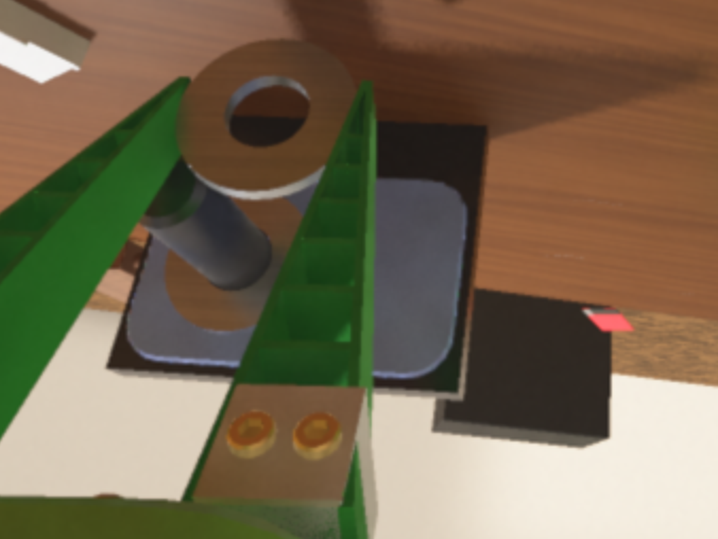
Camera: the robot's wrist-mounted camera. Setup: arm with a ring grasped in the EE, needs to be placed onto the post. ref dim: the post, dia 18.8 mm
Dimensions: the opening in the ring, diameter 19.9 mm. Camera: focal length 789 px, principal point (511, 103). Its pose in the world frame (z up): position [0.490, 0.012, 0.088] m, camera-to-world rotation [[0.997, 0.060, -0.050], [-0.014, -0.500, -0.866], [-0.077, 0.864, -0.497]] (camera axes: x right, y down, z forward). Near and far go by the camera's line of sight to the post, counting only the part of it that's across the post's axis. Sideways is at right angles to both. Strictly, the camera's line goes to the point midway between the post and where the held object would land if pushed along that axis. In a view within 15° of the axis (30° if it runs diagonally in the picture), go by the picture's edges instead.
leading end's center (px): (271, 119)
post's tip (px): (163, 188)
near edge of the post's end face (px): (180, 208)
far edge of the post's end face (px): (148, 167)
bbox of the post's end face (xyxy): [132, 159, 195, 217]
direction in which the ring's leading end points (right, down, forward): [-0.01, 0.53, 0.85]
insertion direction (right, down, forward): [0.06, 0.50, 0.86]
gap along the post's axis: 2.6 mm
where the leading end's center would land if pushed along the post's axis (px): (274, 124)
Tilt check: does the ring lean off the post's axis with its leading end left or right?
left
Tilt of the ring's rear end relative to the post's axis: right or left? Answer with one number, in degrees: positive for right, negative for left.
4.1
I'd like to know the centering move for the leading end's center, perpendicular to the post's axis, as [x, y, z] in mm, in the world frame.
[-22.7, -1.0, 18.0]
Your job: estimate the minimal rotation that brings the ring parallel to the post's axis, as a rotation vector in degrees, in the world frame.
[2, 0, 4]
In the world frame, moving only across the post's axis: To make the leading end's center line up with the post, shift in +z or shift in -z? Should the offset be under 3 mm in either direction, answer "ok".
+z
